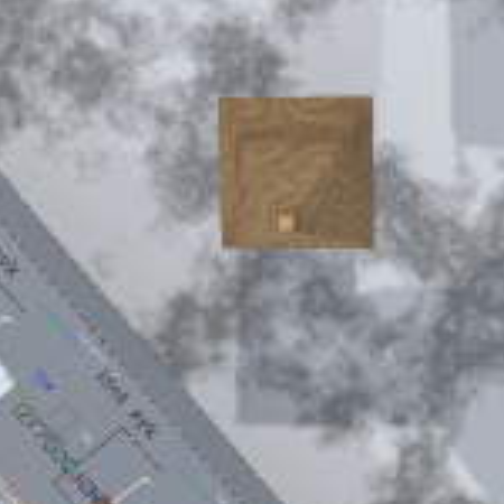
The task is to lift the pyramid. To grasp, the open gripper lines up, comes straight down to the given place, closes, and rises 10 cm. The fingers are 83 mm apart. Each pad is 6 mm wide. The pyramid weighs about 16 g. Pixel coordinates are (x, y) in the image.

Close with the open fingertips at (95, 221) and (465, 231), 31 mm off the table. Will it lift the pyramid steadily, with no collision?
Yes.
